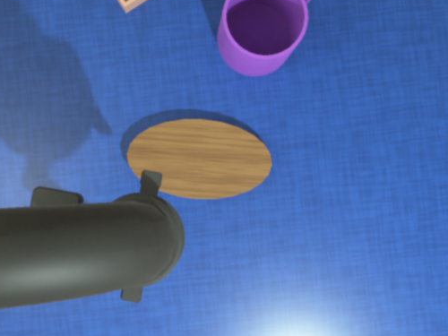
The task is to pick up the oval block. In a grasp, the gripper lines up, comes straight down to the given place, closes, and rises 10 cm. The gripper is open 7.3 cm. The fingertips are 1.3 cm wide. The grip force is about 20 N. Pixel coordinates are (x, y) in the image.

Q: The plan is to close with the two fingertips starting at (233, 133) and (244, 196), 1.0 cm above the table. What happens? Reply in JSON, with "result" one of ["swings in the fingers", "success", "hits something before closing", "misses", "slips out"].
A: {"result": "hits something before closing"}
